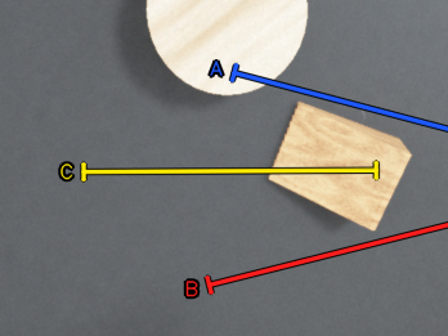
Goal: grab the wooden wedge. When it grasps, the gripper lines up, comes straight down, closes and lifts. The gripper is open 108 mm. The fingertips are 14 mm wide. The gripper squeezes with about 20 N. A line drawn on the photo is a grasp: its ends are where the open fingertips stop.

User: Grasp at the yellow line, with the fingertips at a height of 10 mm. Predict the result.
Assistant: A finger hits the wooden wedge on the way in.
